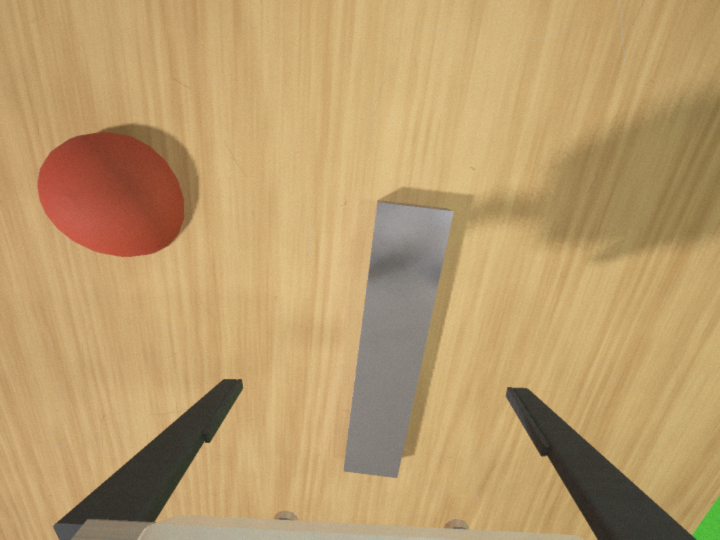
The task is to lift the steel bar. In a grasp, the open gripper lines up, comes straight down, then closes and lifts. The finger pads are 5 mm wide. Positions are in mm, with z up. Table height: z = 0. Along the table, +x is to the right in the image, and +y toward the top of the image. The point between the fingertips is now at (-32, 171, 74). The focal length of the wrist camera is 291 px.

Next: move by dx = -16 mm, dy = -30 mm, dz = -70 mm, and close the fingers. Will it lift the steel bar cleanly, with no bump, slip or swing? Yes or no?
Yes

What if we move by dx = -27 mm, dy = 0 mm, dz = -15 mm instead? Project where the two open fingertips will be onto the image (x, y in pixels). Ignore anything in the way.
(202, 359) and (432, 365)

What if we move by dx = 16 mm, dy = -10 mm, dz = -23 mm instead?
(295, 370) and (516, 376)

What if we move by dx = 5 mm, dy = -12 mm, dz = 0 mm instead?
(256, 406) and (512, 415)

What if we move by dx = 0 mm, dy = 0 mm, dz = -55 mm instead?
(282, 320) and (465, 324)

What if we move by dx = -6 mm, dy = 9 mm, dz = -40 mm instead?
(261, 319) and (464, 323)

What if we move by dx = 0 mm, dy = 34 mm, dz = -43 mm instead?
(269, 274) and (480, 276)

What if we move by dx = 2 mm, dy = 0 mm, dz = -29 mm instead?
(271, 344) and (485, 350)
